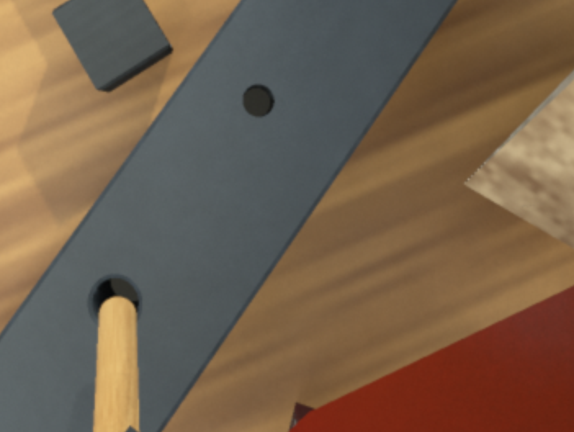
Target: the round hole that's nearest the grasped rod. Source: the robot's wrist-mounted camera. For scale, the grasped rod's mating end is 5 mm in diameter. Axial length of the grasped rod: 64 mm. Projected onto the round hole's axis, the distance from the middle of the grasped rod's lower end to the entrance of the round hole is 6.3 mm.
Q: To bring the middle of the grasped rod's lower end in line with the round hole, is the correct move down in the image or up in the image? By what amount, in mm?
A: up, 0.4 mm

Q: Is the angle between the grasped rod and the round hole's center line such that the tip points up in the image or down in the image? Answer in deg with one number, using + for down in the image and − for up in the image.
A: -14

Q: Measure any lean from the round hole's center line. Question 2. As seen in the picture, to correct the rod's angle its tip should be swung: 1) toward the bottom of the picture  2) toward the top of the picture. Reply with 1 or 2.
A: 1

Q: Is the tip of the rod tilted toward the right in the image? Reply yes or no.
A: no

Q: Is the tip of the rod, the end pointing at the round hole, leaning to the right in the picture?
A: No
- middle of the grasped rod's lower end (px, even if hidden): (117, 314)
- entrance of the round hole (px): (115, 303)
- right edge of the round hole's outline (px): (138, 303)
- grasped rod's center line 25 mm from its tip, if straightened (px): (94, 351)
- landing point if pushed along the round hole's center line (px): (122, 306)
